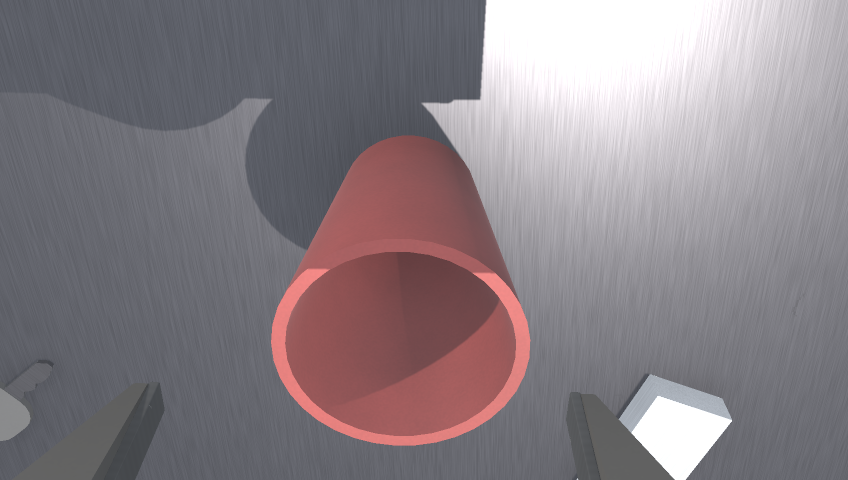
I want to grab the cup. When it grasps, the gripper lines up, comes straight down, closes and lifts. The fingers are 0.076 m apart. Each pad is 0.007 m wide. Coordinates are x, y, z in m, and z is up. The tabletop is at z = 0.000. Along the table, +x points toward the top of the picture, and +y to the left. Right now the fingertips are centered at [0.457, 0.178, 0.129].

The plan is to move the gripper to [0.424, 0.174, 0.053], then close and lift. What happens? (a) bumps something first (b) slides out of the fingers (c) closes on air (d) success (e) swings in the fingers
d
